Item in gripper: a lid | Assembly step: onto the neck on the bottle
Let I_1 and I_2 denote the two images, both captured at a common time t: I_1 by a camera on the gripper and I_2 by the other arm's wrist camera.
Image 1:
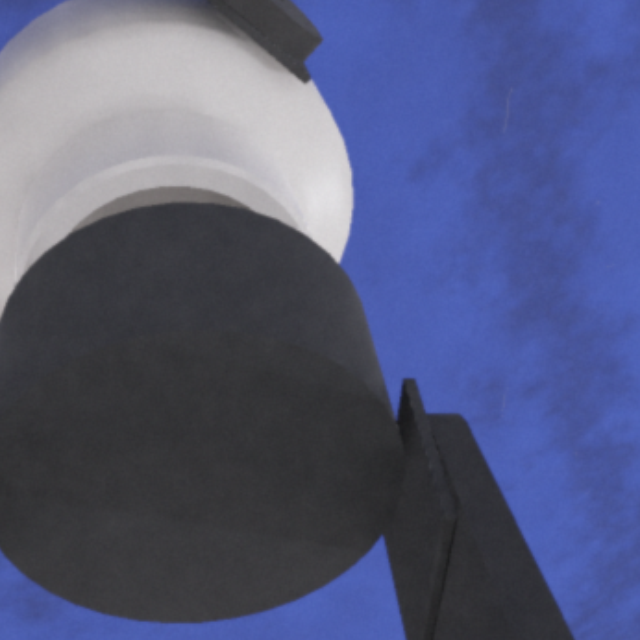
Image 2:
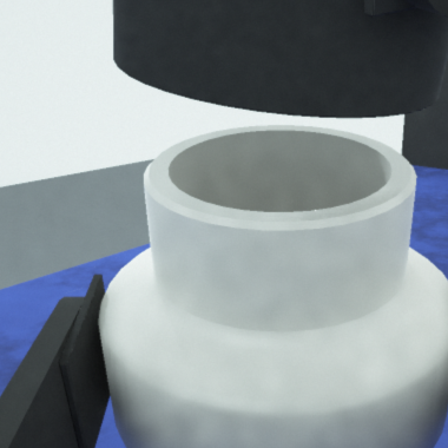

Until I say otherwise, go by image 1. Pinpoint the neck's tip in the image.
[170, 302]

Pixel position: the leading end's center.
[183, 360]

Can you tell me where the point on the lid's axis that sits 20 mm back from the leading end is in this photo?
[192, 474]

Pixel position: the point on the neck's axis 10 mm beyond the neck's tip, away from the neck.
[177, 341]

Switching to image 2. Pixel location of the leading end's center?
[277, 71]

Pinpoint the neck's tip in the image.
[279, 165]

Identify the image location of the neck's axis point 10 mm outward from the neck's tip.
[279, 102]

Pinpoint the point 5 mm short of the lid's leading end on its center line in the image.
[281, 36]

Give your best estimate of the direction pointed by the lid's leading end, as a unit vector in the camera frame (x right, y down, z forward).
[-0.11, 0.87, 0.48]

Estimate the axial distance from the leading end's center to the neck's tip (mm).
14.5 mm

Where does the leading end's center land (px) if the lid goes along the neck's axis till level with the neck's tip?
[278, 165]

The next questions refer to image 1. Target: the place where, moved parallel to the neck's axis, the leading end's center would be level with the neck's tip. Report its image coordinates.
[172, 301]

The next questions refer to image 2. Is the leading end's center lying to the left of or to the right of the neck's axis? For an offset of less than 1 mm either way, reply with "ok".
ok

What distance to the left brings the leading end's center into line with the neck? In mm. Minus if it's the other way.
-0.3

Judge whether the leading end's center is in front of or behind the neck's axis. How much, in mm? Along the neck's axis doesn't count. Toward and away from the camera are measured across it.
Behind, 0.2 mm

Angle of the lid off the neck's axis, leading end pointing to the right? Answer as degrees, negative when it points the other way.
-6

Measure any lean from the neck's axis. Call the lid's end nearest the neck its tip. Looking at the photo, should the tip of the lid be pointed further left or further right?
It should be pointed further right.

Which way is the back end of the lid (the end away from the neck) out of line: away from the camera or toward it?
Away from the camera

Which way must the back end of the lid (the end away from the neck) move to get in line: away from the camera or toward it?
Toward it

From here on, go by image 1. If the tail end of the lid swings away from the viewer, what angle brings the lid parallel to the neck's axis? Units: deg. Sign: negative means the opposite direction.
-6

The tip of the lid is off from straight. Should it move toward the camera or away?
away
